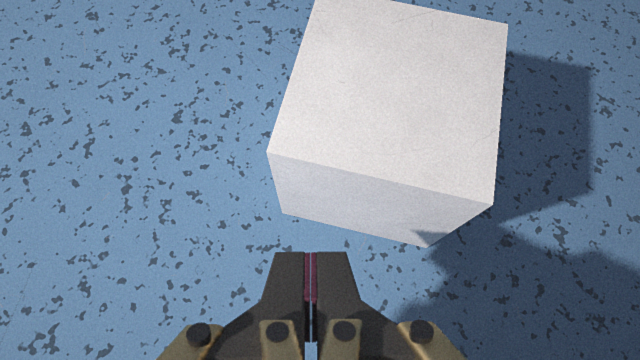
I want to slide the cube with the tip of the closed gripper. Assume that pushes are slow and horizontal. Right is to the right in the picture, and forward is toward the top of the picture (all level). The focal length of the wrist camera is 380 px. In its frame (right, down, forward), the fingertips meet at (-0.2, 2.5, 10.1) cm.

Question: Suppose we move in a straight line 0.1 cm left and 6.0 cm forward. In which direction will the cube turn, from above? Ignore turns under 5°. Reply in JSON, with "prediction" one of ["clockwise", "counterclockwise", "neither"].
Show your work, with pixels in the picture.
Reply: The push goes from (310, 273) to (308, 82).
In the picture, it goes mostly up.
The center of mass is at (379, 132). Projected to the push's height, it's at (392, 95).
The push's line passes left of the center of mass.
Pushing up, left of the center of mass, turns it clockwise.
Answer: {"prediction": "clockwise"}

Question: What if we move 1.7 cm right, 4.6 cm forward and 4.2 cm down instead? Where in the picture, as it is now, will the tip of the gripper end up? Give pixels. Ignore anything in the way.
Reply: (353, 172)

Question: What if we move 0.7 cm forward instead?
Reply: (311, 245)
